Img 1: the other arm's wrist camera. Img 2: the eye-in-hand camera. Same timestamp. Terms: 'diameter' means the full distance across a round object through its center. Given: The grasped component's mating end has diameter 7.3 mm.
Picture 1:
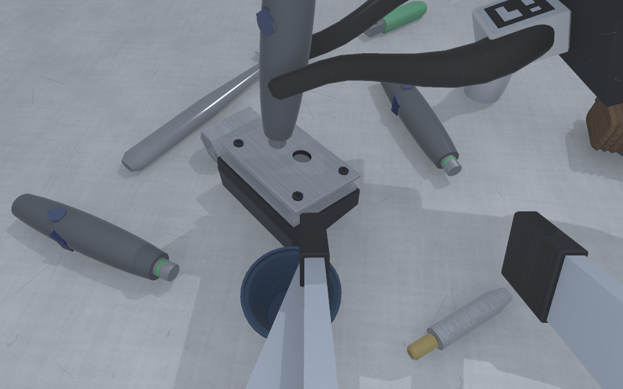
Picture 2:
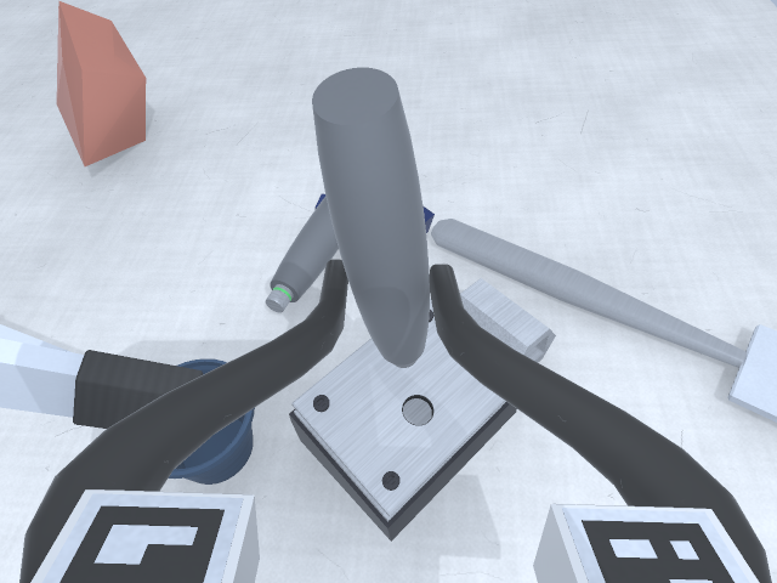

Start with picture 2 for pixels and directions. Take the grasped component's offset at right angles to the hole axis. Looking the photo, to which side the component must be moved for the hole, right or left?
Right
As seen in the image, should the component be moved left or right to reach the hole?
Right
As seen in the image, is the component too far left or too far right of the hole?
Too far left
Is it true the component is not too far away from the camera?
No
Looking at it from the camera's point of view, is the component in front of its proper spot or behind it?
behind
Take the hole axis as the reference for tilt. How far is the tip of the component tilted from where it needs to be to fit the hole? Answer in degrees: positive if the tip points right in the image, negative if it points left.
+9.3°
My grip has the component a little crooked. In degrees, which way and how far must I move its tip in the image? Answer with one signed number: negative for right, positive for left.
9.3°
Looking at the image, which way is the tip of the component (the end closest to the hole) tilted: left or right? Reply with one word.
right
